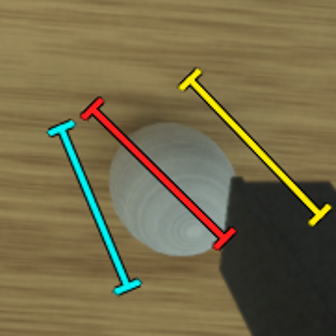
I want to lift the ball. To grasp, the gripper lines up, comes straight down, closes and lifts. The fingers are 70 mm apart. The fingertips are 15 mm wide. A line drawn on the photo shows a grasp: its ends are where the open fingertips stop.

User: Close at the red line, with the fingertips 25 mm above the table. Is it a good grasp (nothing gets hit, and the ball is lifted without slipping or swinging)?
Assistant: Yes
